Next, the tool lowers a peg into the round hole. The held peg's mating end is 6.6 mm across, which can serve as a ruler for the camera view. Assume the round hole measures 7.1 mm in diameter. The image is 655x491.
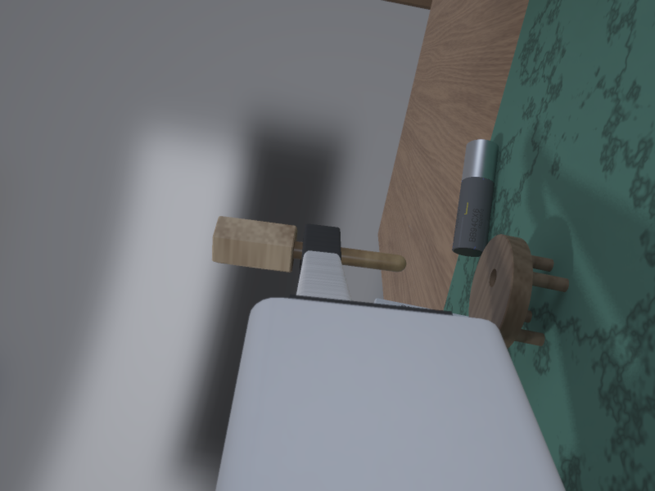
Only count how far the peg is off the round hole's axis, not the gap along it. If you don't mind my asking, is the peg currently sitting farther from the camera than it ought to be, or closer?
closer
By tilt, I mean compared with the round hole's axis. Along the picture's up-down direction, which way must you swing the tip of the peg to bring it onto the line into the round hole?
Downward
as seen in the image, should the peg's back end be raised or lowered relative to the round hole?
it should be raised.
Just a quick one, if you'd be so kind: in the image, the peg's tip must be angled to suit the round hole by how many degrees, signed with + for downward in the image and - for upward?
+4°
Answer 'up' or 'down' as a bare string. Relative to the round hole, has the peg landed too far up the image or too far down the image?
down
